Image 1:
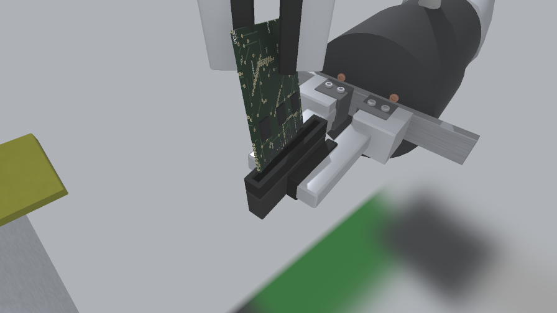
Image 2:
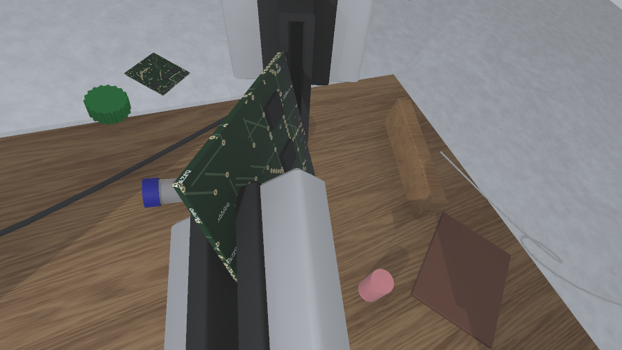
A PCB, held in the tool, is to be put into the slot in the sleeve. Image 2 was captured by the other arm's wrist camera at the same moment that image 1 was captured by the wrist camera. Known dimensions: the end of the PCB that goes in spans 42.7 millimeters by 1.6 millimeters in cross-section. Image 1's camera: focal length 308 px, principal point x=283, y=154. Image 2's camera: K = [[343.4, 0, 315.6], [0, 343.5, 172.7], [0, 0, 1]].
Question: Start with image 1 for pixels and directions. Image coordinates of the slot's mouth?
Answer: x=289, y=147

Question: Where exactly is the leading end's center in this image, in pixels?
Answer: x=283, y=145

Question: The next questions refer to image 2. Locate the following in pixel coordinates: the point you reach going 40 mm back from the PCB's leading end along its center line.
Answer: x=238, y=236

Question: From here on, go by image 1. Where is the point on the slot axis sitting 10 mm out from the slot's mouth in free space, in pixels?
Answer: x=289, y=130

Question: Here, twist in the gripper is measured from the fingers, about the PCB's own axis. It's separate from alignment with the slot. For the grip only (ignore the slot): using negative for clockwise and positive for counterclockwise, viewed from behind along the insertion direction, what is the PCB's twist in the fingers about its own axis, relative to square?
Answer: -26°

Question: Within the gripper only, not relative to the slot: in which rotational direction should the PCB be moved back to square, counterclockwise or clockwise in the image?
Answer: Counterclockwise

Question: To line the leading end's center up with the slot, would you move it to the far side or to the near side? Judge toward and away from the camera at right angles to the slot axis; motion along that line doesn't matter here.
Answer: Far side

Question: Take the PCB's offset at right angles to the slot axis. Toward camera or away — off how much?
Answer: 5 mm toward the camera.

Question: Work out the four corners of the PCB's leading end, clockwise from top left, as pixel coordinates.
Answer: x=300, y=125, x=303, y=125, x=261, y=172, x=257, y=171

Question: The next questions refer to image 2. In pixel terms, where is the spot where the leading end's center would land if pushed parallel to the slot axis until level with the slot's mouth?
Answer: x=300, y=106

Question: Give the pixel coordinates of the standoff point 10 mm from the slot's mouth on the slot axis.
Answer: x=295, y=120

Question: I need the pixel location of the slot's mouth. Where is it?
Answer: x=296, y=93

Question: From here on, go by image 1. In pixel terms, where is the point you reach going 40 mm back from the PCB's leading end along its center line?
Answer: x=268, y=40

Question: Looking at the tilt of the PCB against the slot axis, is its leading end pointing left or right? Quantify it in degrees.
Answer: Right, 7 degrees

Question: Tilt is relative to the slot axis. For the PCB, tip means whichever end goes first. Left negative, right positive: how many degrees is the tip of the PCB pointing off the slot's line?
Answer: 7°

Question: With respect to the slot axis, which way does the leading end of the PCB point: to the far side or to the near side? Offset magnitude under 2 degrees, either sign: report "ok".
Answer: Near side

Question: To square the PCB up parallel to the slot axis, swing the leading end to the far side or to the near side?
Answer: Far side

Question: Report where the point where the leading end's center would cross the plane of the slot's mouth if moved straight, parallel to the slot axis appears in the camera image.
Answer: x=283, y=156

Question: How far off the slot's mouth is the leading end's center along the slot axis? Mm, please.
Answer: 6 mm

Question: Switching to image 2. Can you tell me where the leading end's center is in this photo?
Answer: x=299, y=122

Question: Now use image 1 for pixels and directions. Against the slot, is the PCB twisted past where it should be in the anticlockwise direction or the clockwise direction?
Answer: anticlockwise

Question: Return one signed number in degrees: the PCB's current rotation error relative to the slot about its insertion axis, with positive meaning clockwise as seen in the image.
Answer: -16

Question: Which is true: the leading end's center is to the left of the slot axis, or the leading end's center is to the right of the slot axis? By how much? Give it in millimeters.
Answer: Left, 2 mm

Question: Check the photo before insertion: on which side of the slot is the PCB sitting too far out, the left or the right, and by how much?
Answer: The left, 2 mm
